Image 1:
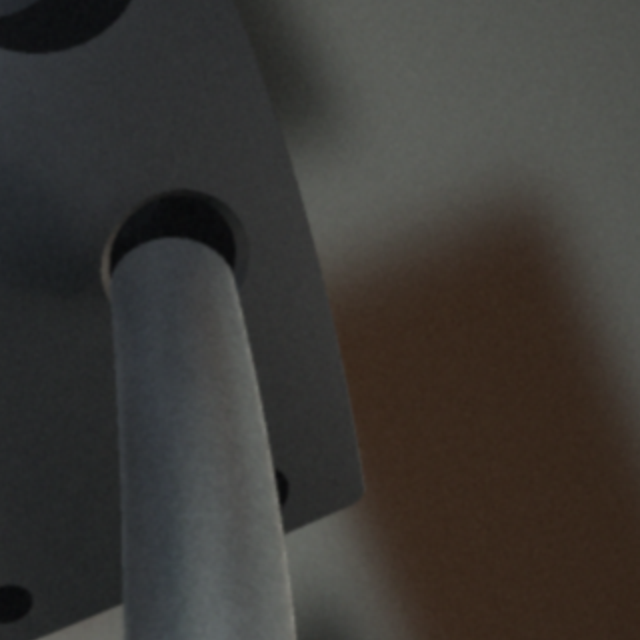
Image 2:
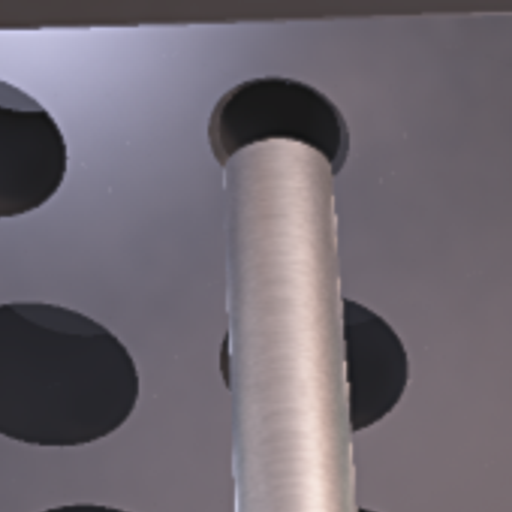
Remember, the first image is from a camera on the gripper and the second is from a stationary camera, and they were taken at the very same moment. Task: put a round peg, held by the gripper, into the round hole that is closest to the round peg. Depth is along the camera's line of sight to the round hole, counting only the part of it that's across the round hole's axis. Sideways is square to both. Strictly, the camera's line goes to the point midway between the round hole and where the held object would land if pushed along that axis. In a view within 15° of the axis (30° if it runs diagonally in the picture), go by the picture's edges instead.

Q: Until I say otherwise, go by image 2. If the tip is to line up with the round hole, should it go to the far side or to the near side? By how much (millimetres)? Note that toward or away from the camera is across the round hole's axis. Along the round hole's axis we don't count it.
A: 4 mm to the near side
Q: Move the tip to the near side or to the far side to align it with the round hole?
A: near side
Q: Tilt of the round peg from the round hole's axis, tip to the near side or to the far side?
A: near side
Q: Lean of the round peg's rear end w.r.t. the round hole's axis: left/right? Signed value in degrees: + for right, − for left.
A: 9
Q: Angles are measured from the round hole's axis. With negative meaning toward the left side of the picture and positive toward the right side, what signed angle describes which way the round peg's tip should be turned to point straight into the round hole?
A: +9°
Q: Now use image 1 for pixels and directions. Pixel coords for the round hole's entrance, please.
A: (177, 264)
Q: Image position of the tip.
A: (171, 283)
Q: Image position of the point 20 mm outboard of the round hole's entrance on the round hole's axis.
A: (218, 312)
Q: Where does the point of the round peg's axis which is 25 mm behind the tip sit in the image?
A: (185, 375)
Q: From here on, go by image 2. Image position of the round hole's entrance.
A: (279, 137)
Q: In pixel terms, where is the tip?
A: (277, 167)
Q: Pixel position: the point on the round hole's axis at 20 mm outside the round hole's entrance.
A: (270, 190)
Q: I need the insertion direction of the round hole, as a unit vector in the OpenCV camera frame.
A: [-0.05, -0.67, 0.74]
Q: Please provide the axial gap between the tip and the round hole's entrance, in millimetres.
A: 6
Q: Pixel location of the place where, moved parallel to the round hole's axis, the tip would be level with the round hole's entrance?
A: (280, 151)
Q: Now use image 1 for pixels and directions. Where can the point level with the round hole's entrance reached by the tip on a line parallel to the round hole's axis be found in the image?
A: (160, 270)
